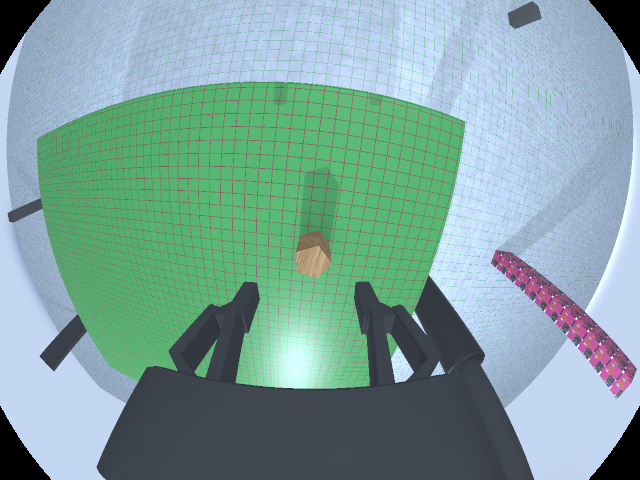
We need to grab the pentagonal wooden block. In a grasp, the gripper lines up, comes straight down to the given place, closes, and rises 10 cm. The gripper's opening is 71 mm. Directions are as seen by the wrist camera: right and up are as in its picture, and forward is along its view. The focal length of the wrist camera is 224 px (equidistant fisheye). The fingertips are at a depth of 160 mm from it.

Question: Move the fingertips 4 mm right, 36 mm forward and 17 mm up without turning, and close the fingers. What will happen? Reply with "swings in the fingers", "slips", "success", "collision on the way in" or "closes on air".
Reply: closes on air

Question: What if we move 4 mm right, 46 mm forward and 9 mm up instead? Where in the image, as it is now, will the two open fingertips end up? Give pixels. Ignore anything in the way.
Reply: (275, 270) and (351, 269)

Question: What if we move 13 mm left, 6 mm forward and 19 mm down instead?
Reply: (245, 311) and (335, 313)

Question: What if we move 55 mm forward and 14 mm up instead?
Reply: (273, 264) and (346, 264)

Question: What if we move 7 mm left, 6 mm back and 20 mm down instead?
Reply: (248, 318) and (345, 319)

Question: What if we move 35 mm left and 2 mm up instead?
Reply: (216, 286) and (306, 289)

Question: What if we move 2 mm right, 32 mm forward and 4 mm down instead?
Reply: (270, 287) and (351, 287)

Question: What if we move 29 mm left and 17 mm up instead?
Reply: (222, 267) and (315, 268)

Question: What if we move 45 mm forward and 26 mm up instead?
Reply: (270, 253) and (347, 252)
